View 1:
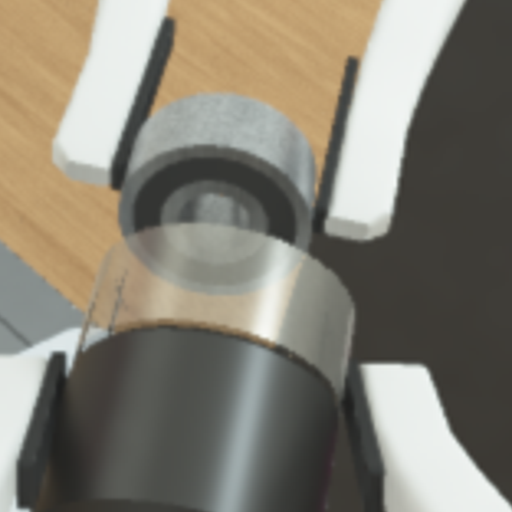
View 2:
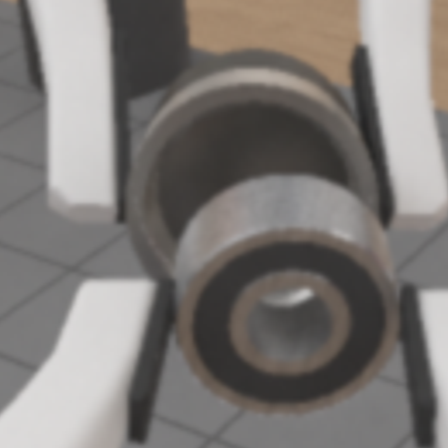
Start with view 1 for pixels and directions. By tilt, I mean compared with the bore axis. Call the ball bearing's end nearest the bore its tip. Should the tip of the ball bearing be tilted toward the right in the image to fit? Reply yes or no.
no
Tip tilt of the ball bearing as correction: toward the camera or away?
As correction, the tip should be tilted 15° away from the camera.
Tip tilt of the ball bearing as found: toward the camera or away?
As found, the tip is tilted 15° toward the camera.
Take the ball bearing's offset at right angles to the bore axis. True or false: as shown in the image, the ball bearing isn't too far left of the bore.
False
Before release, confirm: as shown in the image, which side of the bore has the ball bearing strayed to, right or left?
Left
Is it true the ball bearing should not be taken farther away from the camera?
Yes
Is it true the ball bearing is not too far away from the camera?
No
